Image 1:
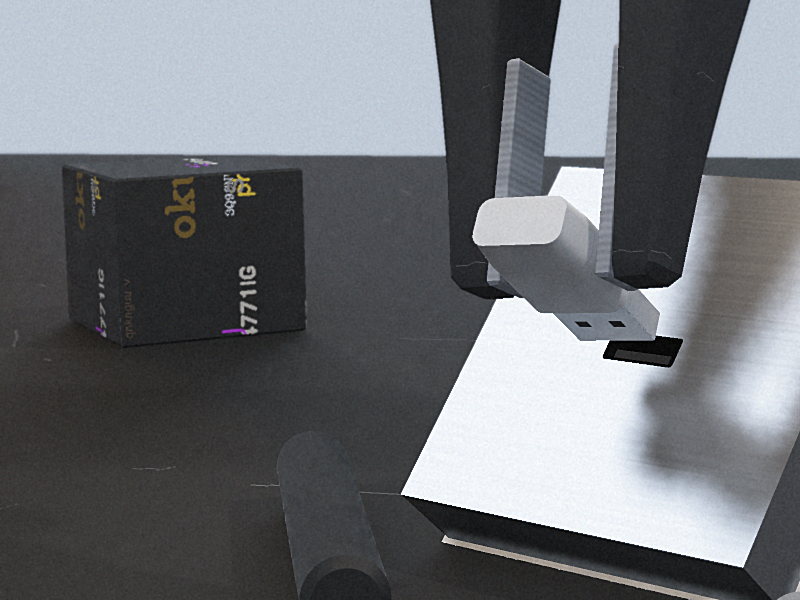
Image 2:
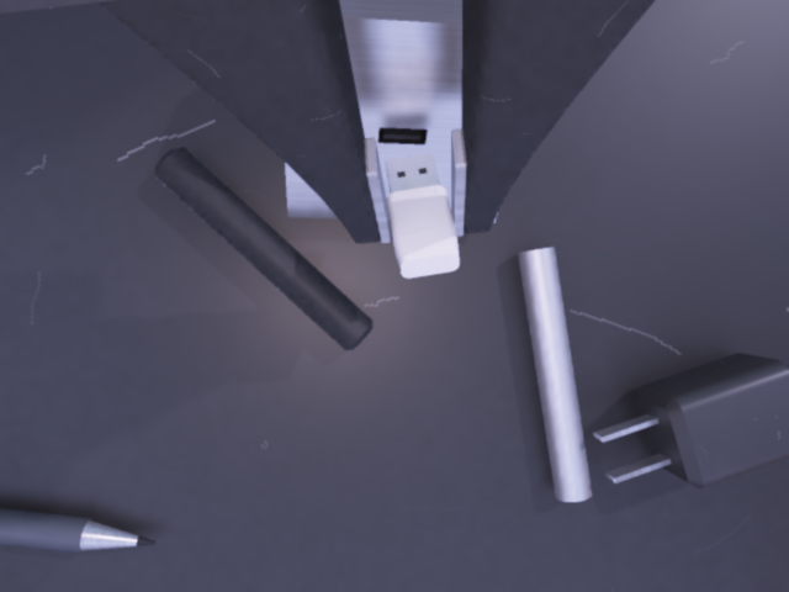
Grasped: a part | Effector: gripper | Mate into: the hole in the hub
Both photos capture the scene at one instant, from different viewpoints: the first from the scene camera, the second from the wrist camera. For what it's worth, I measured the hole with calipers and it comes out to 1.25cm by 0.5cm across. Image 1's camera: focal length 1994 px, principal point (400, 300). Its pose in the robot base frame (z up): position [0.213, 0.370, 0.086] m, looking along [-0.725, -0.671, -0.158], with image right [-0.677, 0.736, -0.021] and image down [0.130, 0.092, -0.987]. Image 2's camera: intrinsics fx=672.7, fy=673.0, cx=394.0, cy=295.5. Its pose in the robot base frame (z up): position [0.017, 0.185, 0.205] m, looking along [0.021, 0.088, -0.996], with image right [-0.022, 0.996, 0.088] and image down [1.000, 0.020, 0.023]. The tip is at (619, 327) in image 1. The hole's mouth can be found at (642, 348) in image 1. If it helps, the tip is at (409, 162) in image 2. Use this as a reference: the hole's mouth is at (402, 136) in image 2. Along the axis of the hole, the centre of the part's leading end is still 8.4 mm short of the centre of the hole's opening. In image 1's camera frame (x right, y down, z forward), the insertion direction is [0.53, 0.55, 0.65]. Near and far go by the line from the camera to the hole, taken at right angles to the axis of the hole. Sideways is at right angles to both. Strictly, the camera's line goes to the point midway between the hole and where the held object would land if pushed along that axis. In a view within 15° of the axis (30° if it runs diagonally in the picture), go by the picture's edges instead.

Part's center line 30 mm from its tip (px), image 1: (526, 228)
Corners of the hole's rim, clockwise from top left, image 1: (614, 330), (684, 339), (671, 368), (601, 358)
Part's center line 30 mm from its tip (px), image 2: (428, 258)
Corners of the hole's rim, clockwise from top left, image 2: (379, 127), (427, 129), (425, 145), (377, 143)
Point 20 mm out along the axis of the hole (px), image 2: (406, 188)
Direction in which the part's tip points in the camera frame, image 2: [-0.13, -0.83, 0.54]
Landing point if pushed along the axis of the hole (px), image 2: (407, 141)
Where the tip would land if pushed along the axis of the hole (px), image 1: (646, 358)
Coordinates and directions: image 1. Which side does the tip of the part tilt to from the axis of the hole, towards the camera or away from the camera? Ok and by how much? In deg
Away, 8 degrees
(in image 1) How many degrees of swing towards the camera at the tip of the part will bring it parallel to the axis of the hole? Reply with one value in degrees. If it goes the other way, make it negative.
8
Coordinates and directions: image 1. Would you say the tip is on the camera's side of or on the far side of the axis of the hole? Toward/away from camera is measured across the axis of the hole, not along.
Camera's side
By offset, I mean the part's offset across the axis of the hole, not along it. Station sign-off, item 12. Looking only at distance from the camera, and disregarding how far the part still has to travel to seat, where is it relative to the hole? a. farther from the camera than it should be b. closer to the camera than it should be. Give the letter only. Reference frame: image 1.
b
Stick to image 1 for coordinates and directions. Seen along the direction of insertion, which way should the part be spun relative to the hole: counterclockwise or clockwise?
It should be spun clockwise.
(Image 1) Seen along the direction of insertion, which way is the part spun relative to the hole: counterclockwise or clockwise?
It's spun counterclockwise.
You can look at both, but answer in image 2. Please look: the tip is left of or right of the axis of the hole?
Right
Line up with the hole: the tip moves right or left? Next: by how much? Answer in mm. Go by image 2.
Left, 1.1 mm
